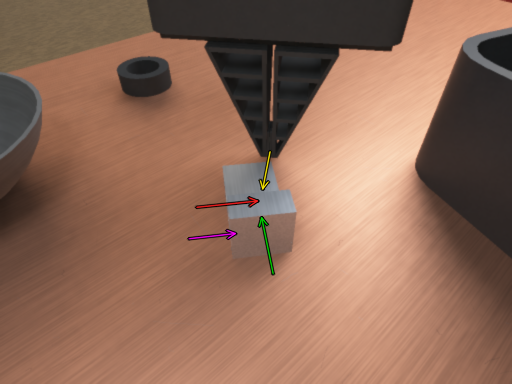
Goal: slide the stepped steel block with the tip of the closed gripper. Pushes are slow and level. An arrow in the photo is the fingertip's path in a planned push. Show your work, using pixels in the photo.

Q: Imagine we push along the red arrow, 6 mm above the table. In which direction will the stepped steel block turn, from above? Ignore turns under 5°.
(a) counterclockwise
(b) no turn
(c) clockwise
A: Center of mass: (256, 210)
Path: (196, 207) to (257, 201)
Looking along the push, its line passes 13 mm left of the center of mass.
Pushing on the left turns it clockwise.
Answer: c
